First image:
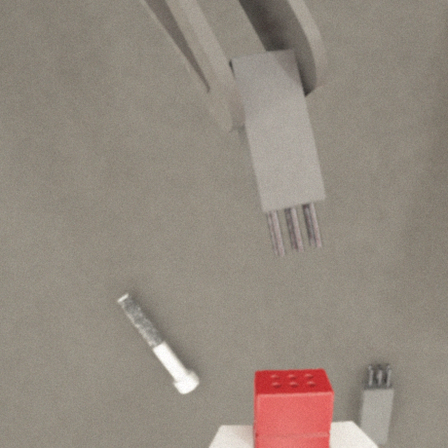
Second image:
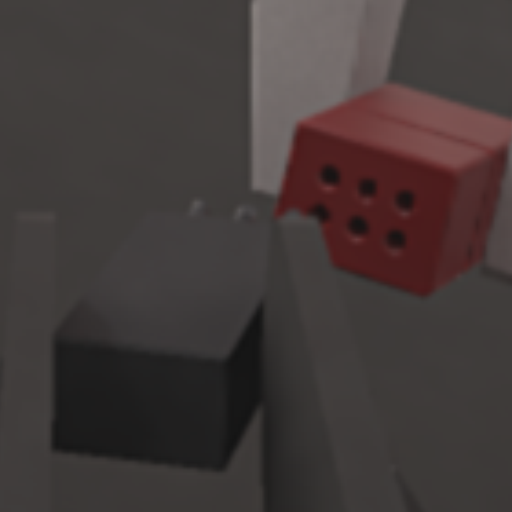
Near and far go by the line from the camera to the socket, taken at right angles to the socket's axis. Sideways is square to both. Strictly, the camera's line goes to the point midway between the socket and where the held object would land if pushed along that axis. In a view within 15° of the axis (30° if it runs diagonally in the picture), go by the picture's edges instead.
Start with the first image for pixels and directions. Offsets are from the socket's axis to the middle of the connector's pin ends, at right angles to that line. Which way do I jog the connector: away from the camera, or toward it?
away

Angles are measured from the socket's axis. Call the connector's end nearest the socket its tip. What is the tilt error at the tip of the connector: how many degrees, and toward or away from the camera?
2° toward the camera

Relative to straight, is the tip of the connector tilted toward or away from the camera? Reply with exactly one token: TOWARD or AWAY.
TOWARD

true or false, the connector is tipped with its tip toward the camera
true

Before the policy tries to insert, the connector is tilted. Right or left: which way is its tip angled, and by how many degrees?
Right, 12 degrees

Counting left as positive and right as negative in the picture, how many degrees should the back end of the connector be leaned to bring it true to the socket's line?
-12°

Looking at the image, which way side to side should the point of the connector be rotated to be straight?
Left
